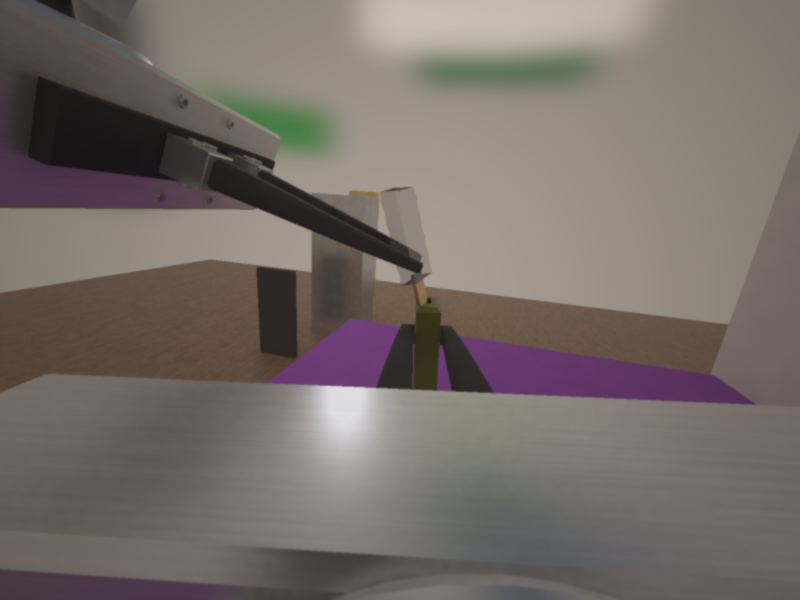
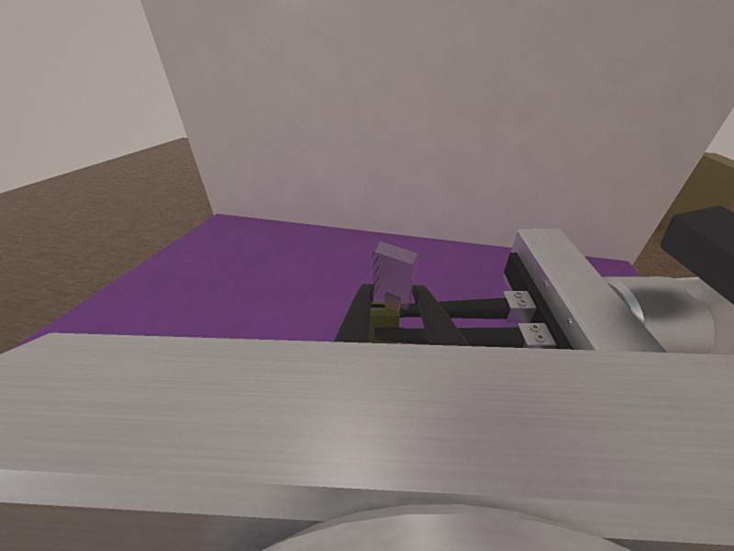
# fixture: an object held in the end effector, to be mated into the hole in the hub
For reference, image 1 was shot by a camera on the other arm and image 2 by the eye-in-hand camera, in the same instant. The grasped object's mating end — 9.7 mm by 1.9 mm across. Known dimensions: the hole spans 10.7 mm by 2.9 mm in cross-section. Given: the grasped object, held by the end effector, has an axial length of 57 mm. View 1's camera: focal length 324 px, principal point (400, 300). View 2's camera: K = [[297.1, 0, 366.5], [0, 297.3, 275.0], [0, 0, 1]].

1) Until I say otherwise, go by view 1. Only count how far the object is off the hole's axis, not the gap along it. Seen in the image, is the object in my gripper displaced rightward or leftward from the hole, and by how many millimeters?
Leftward, 3 mm
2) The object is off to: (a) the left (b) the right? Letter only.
a
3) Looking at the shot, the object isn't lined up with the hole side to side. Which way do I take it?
Right
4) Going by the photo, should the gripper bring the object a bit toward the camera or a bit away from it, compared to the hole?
A bit away from the camera, 10 mm.
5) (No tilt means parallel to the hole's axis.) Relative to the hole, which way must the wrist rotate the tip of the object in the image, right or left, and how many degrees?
Left, 14.3 degrees
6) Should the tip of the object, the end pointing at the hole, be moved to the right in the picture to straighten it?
No
